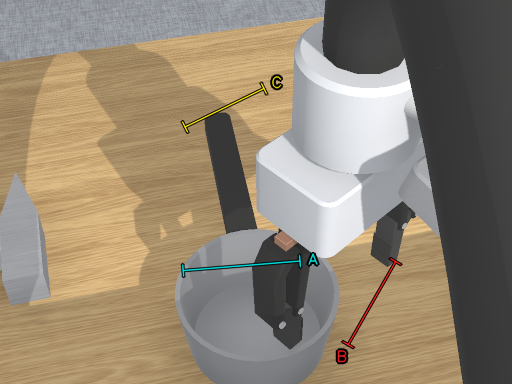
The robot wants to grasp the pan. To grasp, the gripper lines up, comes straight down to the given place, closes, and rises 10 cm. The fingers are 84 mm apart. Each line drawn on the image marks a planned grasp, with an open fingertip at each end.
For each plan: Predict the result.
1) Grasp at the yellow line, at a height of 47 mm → A finger catches its edge, and pushes it aside.
